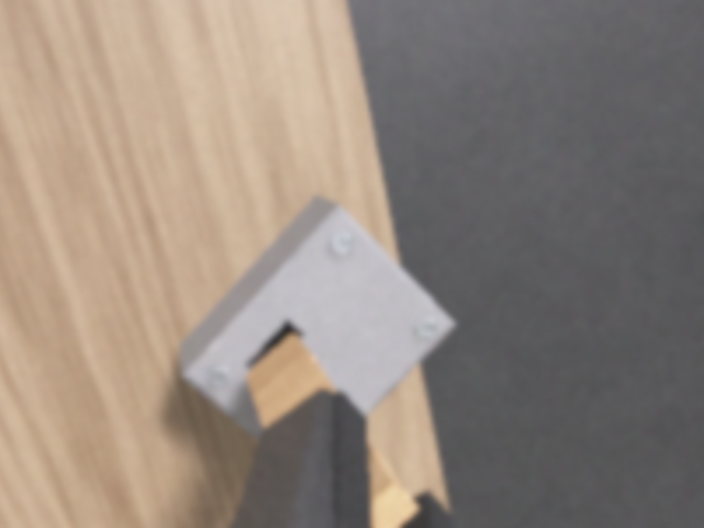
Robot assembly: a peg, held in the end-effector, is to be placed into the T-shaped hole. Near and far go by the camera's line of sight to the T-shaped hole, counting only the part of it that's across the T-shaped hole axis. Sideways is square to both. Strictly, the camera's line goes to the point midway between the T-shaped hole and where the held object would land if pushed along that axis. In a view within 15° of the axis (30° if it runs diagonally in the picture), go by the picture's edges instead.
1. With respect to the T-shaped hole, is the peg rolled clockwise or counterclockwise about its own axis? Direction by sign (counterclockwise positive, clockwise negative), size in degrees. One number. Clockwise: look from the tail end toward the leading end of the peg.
-6

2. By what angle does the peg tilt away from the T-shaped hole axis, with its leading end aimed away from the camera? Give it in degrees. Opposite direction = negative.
0

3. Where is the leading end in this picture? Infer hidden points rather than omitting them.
(290, 377)

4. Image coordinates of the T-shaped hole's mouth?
(289, 363)

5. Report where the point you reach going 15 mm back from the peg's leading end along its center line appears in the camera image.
(300, 395)

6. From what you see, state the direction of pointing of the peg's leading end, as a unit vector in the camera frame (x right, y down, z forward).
[-0.20, -0.37, 0.91]

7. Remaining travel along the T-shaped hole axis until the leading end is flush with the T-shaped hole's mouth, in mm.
Unclear from this far: probably 4 to 26 mm. A closer look would help.

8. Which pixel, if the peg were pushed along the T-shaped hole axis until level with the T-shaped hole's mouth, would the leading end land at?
(285, 368)

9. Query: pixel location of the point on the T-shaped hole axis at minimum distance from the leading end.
(293, 372)
